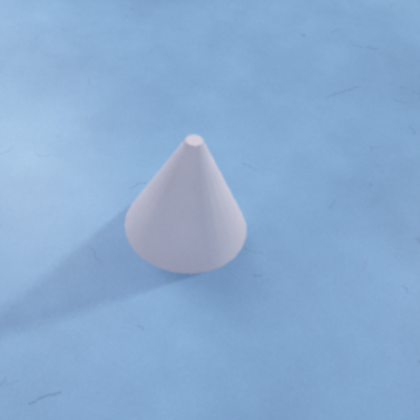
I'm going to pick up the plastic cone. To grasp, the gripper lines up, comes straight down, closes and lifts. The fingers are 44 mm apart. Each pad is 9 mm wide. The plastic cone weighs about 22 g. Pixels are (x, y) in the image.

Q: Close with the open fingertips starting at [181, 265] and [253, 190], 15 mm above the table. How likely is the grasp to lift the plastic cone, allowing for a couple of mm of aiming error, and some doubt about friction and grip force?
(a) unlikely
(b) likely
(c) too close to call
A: a
